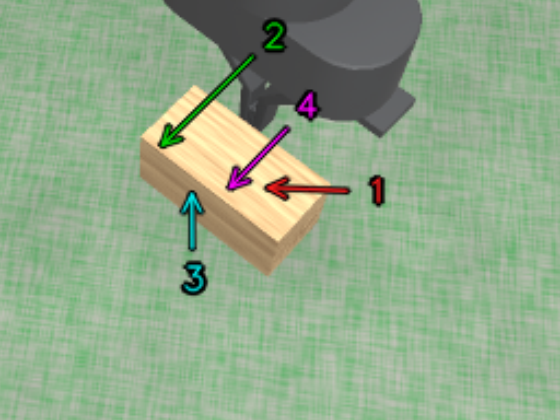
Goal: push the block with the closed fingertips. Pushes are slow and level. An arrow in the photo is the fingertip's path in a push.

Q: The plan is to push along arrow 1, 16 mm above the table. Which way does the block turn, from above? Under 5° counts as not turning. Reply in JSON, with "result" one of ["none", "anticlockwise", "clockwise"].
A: {"result": "clockwise"}
